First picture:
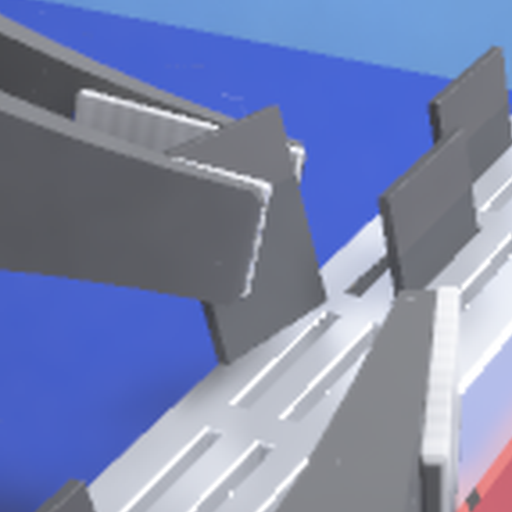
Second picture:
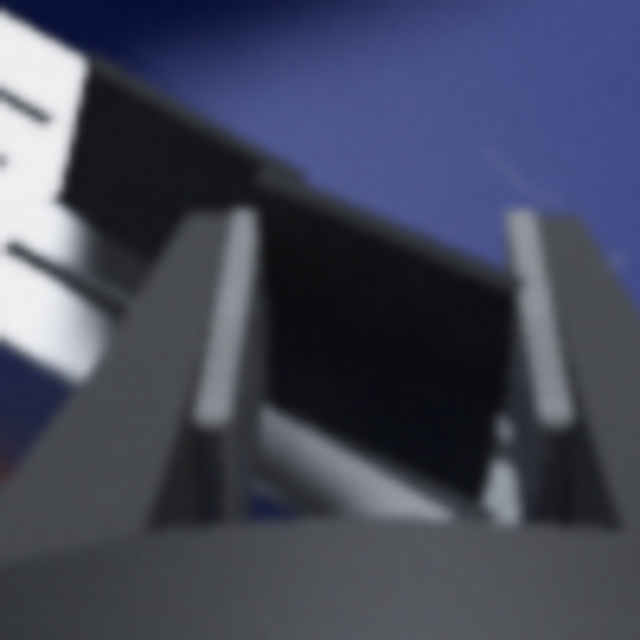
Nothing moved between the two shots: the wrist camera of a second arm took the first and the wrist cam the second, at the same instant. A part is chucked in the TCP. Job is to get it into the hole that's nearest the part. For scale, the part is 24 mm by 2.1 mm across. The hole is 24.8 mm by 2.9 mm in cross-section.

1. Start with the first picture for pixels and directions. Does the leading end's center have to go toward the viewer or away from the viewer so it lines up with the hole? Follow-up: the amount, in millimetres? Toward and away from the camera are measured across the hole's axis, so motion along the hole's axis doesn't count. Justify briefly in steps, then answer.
The first picture: leading end at (275,331), hole at (288,358)
The second picture: leading end at (370,444), hole at (379,458)
Let g be the gap along the axis, d the offset away from the first picture's camera, and s the offset to the right in the first picture
s ≈ -0.9 mm
In the first picture it looks 4.4 mm out along the axis: 0.83 g + 0.56 d = 4.4
In the second picture it looks 0.8 mm out along the axis: 0.65 g - 0.45 d + 0.61 s = 0.8
Solving: g = 3.7 mm, d = 2.4 mm
=> toward, 2.4 mm
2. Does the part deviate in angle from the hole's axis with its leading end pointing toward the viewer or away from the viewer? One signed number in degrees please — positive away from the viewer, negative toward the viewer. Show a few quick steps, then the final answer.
If it were straight, the part would be seen about 57° from end-on
It's seen about 71° from end-on
Its tail end leans 71 - 57 = 14° away from the viewer, so its leading end points toward the viewer
=> -14
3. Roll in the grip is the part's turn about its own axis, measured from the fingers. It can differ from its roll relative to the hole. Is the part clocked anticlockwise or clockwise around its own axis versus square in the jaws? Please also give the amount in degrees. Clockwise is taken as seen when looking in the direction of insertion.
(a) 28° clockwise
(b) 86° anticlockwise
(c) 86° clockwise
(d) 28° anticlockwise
a
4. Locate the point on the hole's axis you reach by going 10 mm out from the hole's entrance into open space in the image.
(275,304)
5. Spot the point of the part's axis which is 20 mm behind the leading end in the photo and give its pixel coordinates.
(242,207)
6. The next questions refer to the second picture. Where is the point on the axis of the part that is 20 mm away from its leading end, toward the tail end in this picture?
(381,317)
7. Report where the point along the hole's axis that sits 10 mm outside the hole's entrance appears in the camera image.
(409,395)
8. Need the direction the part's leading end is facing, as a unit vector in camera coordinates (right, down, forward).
[-0.05, 0.63, 0.78]
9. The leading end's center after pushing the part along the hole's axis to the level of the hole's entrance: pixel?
(360,467)
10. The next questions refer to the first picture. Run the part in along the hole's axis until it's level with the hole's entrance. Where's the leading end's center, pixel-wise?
(280,351)
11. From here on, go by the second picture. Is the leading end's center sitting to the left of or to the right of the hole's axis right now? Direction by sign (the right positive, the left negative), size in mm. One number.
-1.3
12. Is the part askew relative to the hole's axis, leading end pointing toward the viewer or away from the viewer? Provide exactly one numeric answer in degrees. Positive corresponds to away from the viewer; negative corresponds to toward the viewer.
10
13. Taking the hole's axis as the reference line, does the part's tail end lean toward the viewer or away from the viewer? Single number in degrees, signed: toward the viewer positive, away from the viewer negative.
10
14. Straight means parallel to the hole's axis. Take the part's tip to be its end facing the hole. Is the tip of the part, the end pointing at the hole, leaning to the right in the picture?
Yes
